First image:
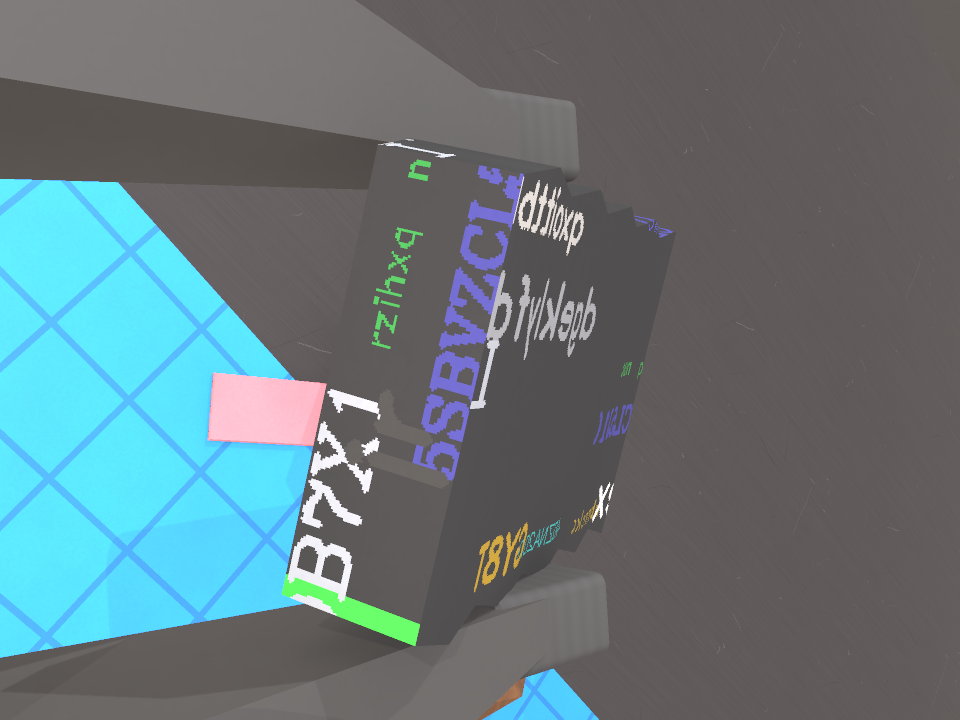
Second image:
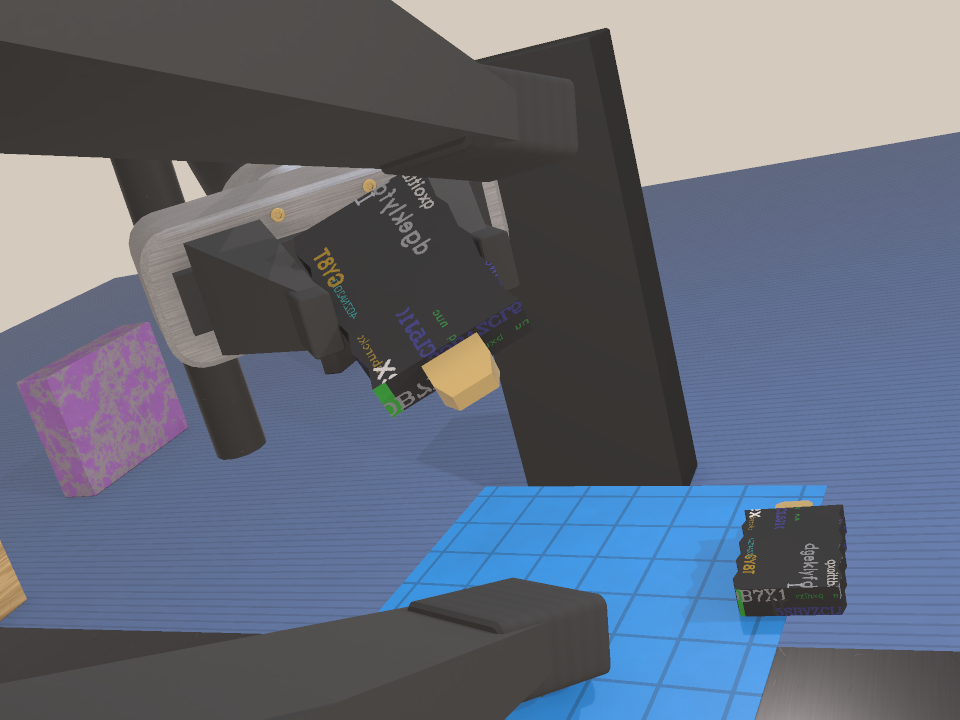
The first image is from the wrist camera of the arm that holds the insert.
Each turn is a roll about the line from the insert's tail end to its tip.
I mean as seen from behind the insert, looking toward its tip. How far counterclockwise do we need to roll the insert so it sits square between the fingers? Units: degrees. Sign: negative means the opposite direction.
18
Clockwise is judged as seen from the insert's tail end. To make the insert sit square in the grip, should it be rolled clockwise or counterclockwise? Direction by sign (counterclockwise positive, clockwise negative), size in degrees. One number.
18
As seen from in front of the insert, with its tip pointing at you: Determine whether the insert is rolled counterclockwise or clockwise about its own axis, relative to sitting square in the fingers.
Counterclockwise
